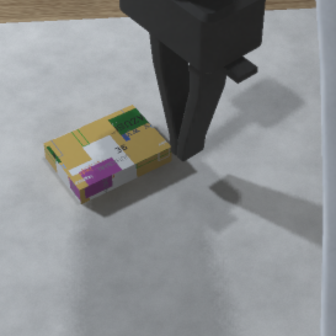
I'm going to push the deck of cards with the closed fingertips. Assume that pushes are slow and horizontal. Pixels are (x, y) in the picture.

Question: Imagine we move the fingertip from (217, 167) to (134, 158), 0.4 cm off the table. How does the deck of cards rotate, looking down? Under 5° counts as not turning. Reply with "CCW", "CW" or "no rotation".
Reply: CCW
